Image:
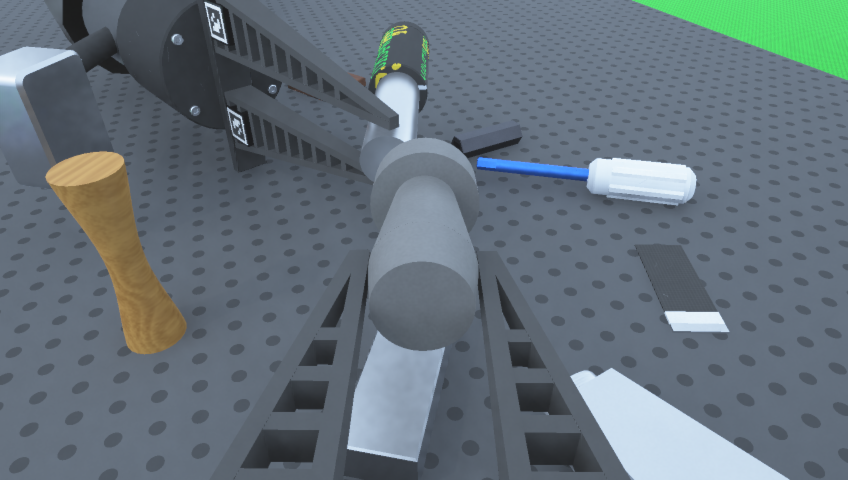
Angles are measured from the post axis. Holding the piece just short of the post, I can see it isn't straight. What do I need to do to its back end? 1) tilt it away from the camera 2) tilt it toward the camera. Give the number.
1
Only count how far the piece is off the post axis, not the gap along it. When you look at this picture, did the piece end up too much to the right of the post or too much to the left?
right
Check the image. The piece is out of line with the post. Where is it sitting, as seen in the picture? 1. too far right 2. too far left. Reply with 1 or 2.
1
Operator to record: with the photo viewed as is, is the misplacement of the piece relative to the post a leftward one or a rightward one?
Rightward
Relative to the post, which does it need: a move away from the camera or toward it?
away
